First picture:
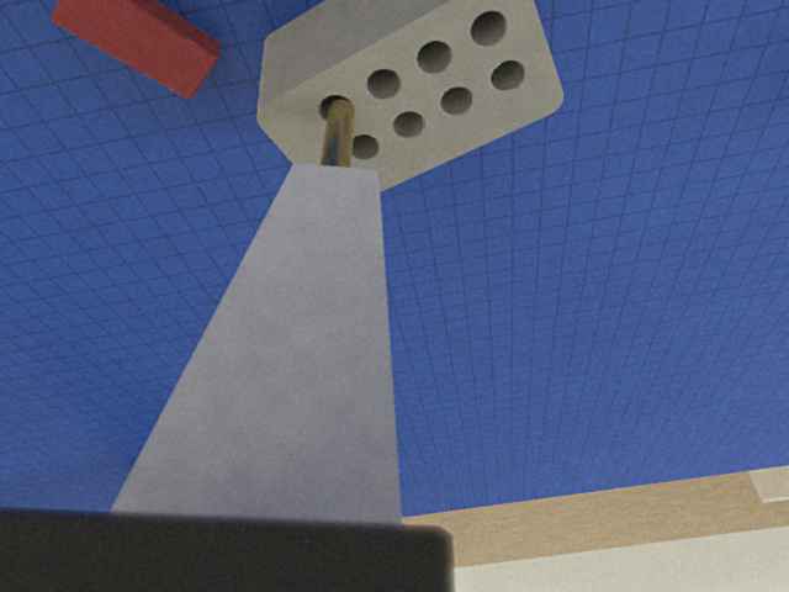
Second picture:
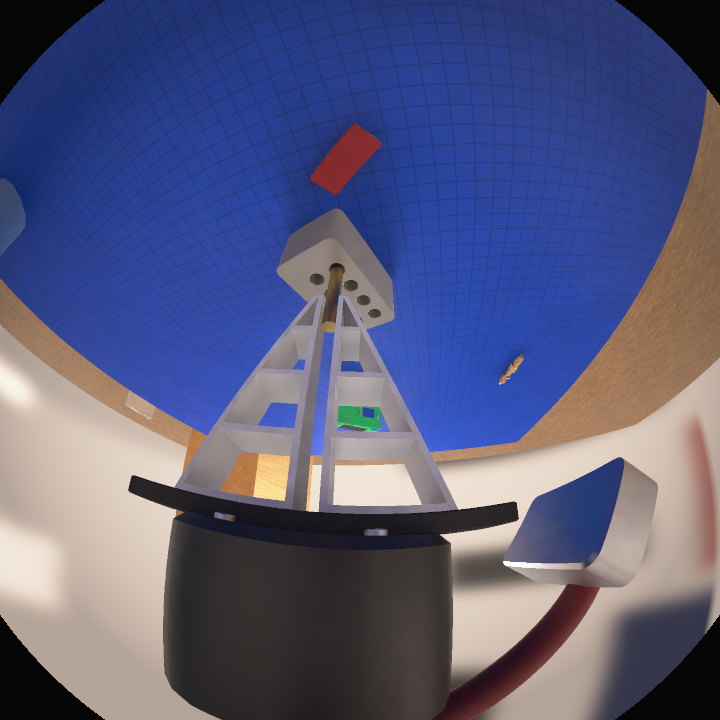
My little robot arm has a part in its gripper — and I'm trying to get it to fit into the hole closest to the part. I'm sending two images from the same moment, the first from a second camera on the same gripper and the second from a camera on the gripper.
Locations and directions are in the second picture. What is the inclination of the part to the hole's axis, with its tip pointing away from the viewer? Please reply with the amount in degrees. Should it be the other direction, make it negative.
5.8
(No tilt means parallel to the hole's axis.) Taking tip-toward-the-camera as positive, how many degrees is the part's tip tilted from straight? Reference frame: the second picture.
-5.8 degrees
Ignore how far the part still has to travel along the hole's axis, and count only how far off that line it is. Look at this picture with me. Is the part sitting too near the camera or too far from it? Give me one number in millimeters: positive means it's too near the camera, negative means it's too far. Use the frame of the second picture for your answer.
-1.5 mm
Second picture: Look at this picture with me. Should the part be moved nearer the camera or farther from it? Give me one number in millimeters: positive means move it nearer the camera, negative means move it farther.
+1.5 mm
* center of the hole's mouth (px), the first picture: (336, 110)
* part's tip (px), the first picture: (342, 111)
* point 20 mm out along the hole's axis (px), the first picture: (337, 162)
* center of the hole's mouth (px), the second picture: (337, 269)
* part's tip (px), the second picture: (337, 272)
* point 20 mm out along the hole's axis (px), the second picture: (333, 295)
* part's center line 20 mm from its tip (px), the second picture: (333, 295)
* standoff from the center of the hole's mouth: 0.5 mm
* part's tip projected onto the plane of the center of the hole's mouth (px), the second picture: (337, 271)
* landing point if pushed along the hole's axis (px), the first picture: (342, 110)
